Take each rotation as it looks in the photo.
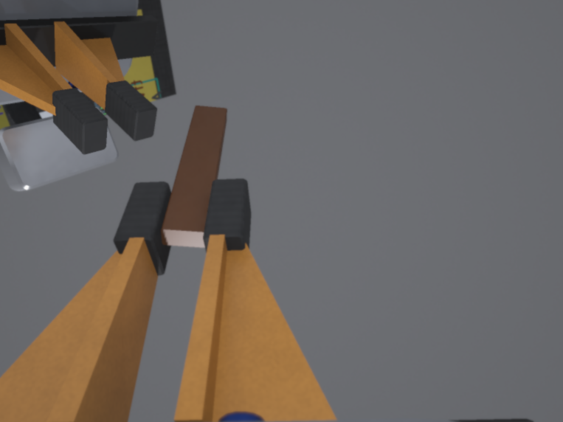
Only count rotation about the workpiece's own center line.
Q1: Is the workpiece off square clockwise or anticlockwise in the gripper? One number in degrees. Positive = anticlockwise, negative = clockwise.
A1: -8.6
